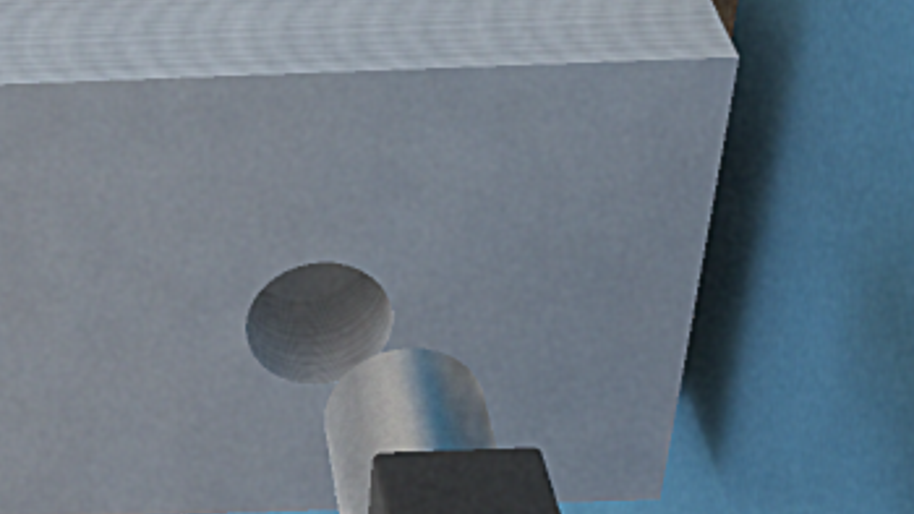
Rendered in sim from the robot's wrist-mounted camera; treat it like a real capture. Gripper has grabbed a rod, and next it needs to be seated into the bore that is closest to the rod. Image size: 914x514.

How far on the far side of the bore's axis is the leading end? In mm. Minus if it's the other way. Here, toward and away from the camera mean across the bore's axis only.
-6.1
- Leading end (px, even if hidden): (402, 405)
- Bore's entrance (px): (319, 324)
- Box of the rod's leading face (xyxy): [337, 352, 467, 456]
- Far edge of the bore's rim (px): (330, 382)
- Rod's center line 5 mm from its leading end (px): (410, 442)
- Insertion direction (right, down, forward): [0.00, -0.65, 0.76]
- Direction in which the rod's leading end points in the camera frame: [0.00, -0.65, 0.76]
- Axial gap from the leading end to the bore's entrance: 22.5 mm
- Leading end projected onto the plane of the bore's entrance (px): (371, 256)
